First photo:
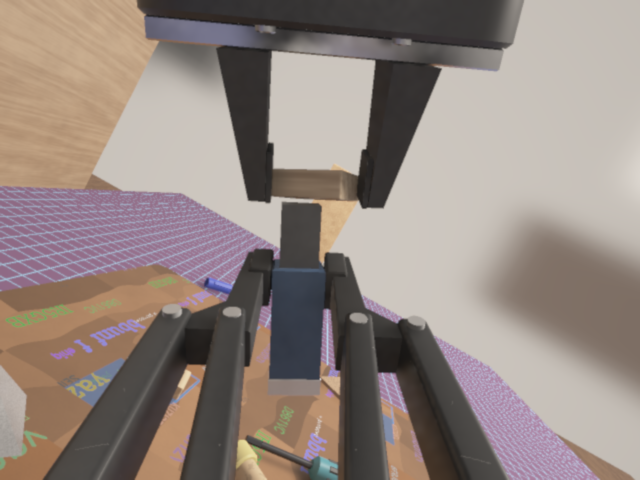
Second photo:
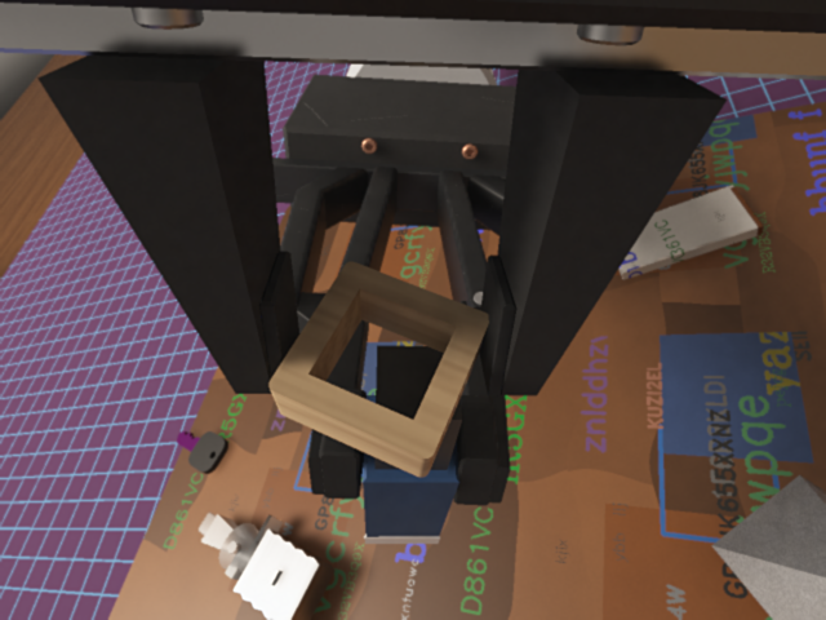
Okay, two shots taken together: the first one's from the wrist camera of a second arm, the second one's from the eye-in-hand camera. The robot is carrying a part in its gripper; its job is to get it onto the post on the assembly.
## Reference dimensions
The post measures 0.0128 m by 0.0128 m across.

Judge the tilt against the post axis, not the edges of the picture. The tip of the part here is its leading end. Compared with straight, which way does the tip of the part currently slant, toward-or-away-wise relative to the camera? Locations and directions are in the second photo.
Away from the camera
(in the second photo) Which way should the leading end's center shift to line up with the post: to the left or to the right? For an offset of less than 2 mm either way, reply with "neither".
Right
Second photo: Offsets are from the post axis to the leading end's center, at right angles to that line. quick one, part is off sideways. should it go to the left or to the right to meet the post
to the right
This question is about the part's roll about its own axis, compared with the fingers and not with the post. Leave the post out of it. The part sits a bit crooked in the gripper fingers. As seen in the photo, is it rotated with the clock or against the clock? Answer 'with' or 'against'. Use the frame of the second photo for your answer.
with
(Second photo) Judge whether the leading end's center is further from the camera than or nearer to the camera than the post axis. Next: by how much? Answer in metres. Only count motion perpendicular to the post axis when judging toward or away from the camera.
Nearer, 0.001 m
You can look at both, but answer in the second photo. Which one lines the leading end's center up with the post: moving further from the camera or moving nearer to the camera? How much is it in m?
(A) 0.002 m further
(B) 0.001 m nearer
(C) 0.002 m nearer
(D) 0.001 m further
D
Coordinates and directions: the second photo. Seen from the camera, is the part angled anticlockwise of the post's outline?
No
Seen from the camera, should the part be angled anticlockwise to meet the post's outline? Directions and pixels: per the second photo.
Yes
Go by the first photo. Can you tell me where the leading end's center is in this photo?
(316, 199)
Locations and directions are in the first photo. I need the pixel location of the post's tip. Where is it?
(301, 203)
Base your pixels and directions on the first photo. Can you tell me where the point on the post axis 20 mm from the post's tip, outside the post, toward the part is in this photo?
(303, 141)
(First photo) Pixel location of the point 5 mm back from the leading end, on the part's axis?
(317, 184)
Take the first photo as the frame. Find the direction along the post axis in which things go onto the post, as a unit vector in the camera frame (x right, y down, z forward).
[-0.05, 0.99, 0.15]
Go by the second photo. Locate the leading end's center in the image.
(384, 377)
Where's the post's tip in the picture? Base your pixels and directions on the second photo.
(417, 381)
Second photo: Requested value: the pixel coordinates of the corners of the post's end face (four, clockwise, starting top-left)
(377, 345), (456, 346), (462, 420), (375, 419)
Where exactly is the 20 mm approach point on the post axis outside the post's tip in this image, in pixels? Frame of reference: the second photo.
(428, 301)
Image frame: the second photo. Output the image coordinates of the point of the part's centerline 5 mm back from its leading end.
(384, 362)
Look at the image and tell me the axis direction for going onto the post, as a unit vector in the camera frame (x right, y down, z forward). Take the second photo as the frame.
[-0.06, 0.60, 0.80]
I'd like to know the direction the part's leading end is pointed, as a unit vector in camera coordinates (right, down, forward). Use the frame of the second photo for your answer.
[-0.05, 0.54, 0.84]
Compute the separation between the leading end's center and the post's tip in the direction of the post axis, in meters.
0.002 m
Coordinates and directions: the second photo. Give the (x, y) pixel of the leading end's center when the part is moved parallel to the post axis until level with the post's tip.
(384, 382)
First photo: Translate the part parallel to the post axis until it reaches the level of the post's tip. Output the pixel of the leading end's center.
(316, 204)
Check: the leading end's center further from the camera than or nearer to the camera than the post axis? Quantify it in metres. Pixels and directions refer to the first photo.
Further, 0.001 m
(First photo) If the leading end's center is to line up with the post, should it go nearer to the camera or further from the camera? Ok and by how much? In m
Nearer, 0.001 m
